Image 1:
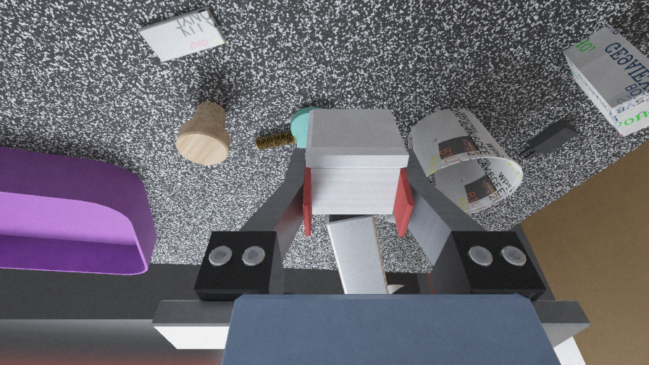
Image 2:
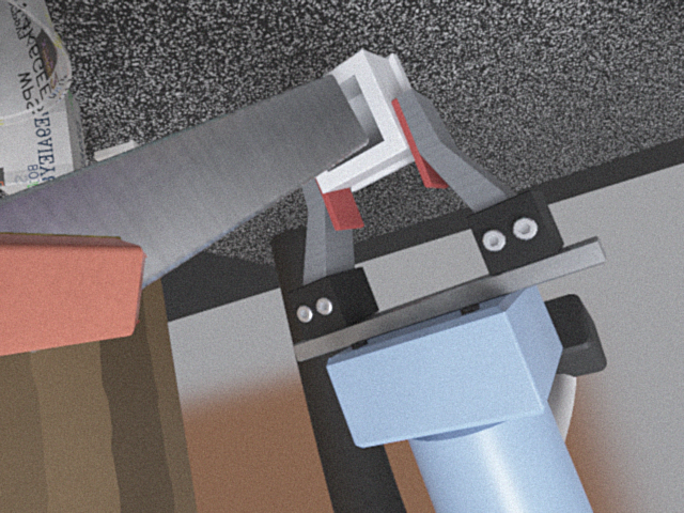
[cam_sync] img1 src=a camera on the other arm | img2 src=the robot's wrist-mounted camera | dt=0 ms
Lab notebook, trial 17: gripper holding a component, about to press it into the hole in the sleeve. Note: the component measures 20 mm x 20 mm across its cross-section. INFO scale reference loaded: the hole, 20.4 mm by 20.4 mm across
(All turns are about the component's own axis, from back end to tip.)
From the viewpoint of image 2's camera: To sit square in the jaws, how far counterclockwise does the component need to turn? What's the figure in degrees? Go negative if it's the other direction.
-28
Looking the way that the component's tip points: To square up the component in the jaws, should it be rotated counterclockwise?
no
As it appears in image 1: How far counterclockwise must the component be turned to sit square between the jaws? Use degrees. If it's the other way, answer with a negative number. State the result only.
28
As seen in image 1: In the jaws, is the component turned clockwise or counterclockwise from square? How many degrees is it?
28 deg clockwise
